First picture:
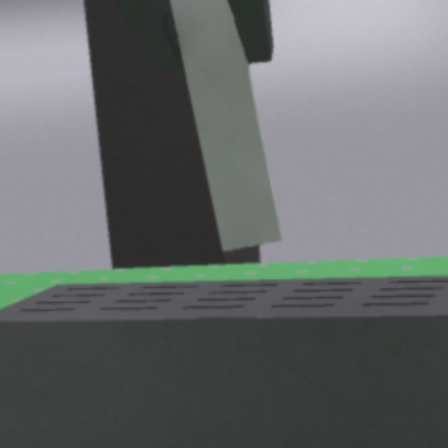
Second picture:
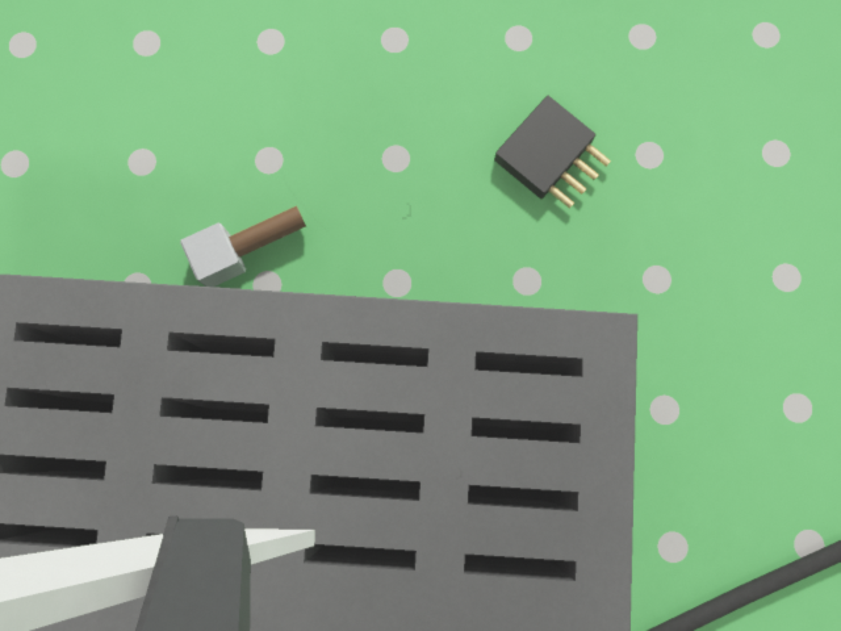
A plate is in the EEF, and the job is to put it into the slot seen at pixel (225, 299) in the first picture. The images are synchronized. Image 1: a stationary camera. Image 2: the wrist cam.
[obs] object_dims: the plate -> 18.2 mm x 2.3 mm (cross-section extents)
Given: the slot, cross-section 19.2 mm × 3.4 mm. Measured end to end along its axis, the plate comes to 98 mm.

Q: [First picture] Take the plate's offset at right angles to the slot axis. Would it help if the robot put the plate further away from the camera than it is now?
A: Yes
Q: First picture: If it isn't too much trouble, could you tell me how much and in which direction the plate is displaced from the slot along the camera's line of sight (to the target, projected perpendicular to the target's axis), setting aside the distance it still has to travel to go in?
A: 11.5 mm toward the camera
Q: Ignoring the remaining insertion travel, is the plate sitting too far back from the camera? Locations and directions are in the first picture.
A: No.
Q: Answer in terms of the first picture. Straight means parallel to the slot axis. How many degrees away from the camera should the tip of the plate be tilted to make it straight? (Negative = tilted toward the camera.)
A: 3°
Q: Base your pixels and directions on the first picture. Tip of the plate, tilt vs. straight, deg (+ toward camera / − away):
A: 3°
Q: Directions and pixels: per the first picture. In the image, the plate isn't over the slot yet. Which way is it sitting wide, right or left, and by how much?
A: Right, 9.5 mm
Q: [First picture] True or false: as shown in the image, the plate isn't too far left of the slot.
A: True
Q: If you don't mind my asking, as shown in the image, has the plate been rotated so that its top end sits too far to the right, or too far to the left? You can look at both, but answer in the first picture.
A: Its top end sits 7° too far to the left.
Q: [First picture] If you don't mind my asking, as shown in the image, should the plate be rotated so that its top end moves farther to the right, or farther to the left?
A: Its top end should move 7° farther to the right.
